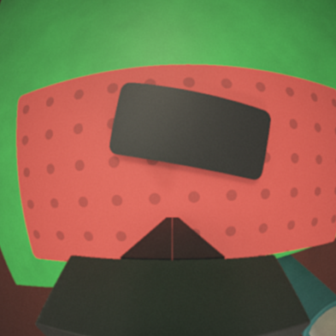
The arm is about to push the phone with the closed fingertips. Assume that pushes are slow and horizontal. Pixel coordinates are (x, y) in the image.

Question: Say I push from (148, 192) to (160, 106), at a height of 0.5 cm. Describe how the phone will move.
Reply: It slides, and turns clockwise by about 35° (seen from above).
